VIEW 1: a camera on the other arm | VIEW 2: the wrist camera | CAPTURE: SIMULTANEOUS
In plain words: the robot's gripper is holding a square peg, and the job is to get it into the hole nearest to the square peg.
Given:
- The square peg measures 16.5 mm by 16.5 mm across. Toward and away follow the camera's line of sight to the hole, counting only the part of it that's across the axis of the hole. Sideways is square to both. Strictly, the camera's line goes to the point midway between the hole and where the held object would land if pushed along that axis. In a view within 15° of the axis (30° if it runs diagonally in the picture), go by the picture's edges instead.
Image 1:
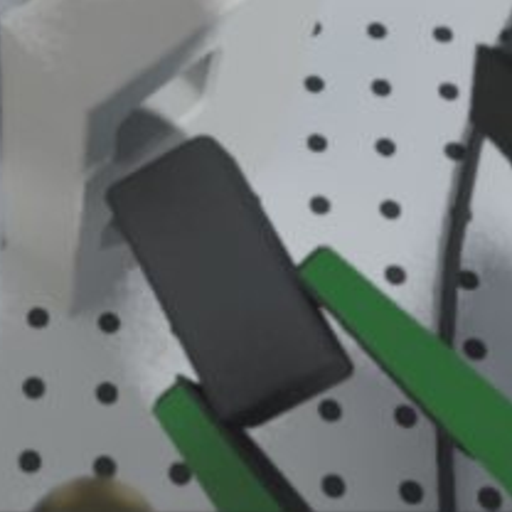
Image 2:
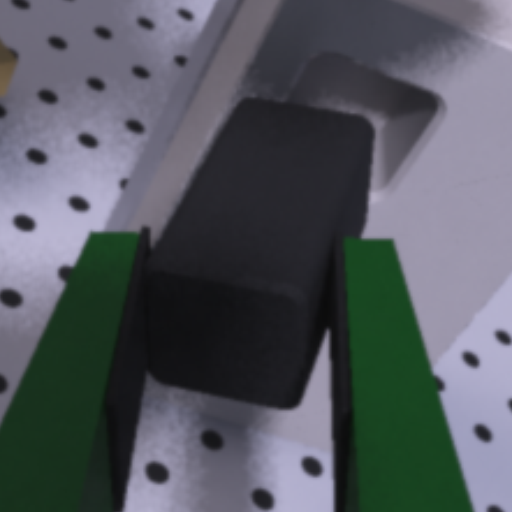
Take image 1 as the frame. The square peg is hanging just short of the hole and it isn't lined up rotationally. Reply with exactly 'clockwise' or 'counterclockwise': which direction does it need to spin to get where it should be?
clockwise

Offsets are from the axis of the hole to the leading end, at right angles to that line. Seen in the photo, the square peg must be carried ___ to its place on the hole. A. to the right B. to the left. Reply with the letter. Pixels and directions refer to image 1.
A

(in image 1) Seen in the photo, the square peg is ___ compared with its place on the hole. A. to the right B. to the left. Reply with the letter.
B

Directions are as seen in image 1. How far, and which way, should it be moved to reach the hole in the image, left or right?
6 mm right

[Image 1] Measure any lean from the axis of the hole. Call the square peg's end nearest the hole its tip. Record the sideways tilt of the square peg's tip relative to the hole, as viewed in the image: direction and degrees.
Right, 14°

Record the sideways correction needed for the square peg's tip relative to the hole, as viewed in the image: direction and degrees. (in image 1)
Left, 14°
